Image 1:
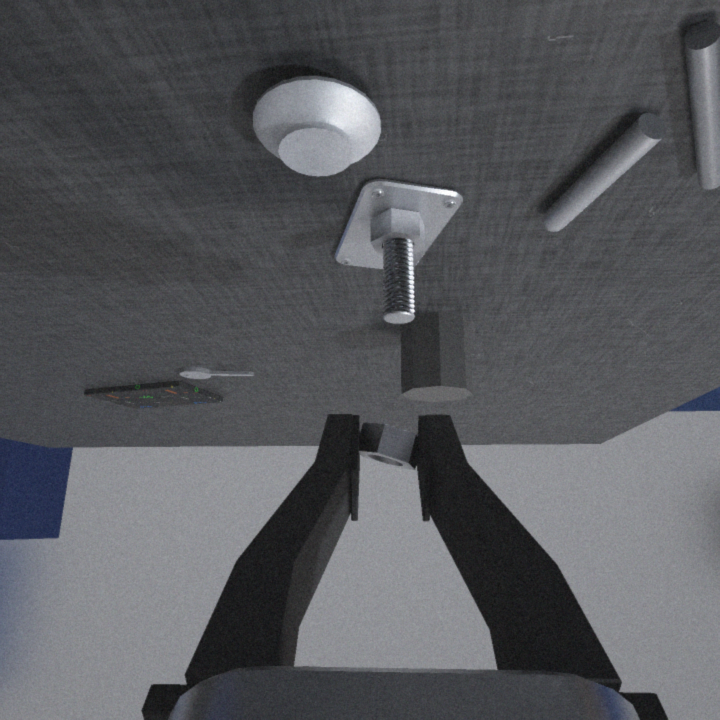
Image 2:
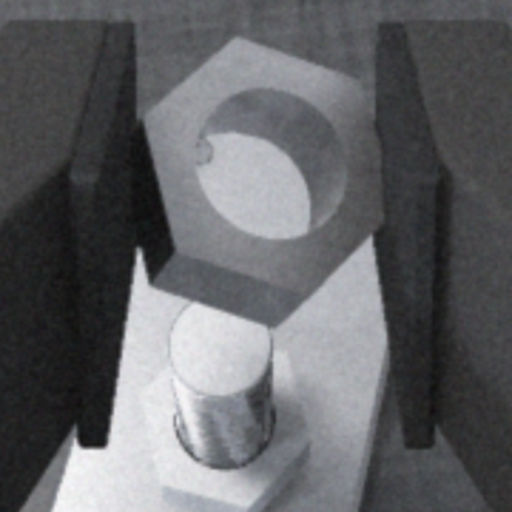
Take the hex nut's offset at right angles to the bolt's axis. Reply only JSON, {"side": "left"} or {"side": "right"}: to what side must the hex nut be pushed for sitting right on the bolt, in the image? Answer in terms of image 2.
{"side": "left"}
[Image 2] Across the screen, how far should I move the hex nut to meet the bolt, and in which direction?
2 mm to the left
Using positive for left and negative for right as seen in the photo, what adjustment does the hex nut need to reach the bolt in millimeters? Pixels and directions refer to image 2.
+2 mm
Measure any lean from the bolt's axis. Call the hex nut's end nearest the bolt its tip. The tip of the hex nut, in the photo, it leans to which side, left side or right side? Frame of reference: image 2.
left
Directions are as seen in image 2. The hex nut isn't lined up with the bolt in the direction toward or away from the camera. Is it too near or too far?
Too near
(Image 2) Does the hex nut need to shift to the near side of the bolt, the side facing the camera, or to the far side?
far
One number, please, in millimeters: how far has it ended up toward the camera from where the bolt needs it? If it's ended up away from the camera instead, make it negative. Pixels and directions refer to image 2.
+1 mm
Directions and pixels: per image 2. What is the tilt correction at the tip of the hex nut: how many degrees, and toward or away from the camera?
3° toward the camera
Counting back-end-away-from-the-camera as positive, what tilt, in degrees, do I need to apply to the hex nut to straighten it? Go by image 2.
3 degrees
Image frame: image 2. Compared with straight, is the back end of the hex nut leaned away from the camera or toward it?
Toward the camera
